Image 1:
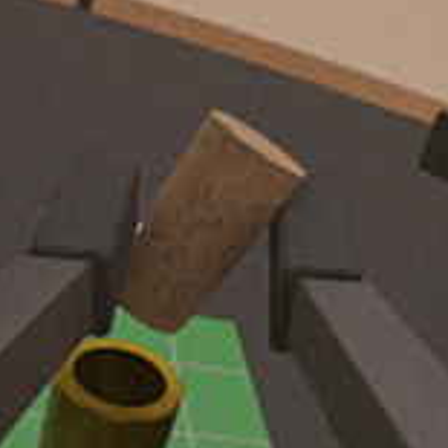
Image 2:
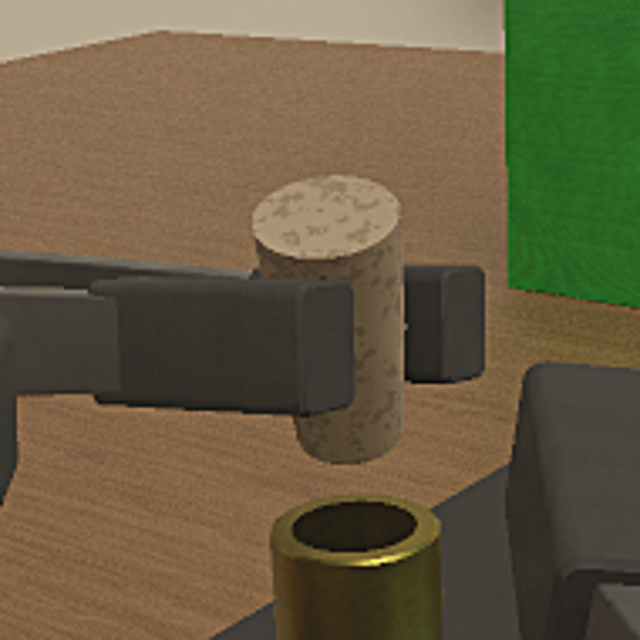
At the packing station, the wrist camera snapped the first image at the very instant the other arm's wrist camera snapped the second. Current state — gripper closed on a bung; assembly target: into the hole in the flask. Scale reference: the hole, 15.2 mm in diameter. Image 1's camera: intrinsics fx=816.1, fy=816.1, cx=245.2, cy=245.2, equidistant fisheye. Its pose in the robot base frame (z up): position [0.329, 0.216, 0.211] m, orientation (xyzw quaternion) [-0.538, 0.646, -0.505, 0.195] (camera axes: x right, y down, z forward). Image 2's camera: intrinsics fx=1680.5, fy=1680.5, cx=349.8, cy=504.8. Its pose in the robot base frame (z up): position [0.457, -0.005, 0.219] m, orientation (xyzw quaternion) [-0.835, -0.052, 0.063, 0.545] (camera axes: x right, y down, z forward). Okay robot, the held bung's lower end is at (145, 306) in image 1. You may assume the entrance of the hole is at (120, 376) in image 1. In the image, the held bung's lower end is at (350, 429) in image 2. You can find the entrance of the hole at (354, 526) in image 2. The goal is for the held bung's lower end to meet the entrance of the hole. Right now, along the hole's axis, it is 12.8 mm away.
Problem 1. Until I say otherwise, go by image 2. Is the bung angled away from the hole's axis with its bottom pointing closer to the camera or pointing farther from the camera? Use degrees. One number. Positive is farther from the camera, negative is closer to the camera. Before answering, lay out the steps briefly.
If it were straight, the bung would be seen about 69° from end-on
It's seen about 50° from end-on
Its upper end leans 69 - 50 = 19° closer to the camera, so its bottom points farther from the camera
Answer: 19
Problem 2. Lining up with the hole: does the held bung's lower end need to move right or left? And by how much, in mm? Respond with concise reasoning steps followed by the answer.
Bottom at (350, 429), hole at (354, 526)
Gap along the axis ≈ 12.8 mm
Pushed straight in, it lands at (355, 529)
Its miss has a component of 1.0 px right
Scale that way ≈ 8.32 px/mm
Offset = 1.0 / 8.32 = 0.1 mm
Answer: 0.1 mm left
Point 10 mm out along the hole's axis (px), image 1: (134, 323)
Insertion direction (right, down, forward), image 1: [-0.29, 0.86, 0.41]
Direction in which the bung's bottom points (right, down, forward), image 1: [-0.56, 0.79, 0.24]
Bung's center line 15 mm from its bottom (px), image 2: (338, 326)
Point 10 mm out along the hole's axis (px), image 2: (350, 448)
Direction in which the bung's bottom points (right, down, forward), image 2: [0.09, 0.73, 0.67]
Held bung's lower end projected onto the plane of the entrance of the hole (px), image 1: (126, 375)
